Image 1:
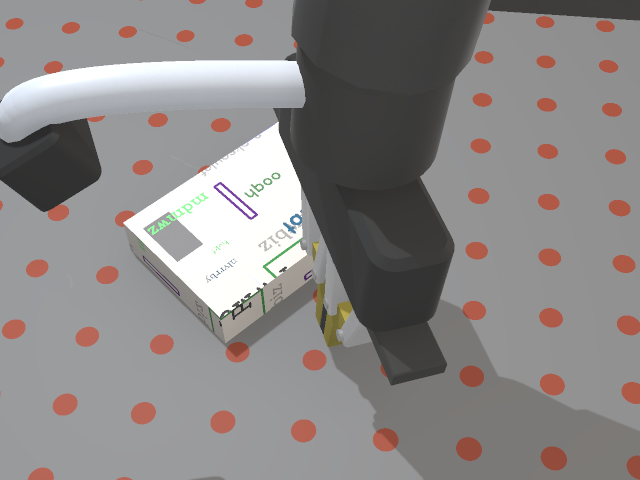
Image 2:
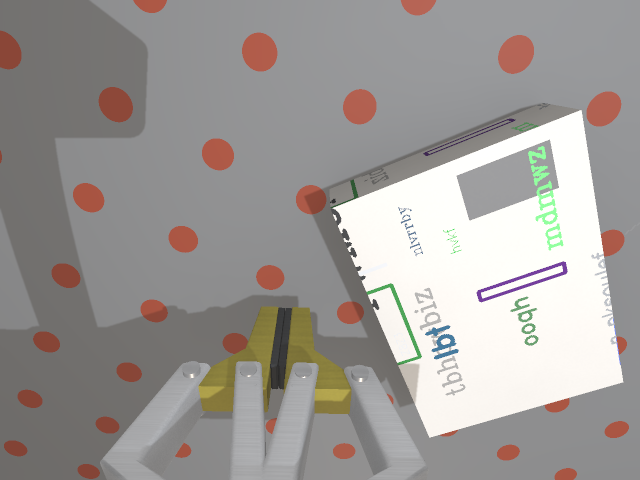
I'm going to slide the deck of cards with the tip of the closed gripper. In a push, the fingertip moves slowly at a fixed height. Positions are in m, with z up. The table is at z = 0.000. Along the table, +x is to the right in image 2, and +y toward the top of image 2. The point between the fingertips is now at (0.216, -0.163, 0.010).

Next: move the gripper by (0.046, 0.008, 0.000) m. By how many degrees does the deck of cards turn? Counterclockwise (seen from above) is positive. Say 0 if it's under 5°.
0

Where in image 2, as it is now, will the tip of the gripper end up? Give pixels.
(424, 298)
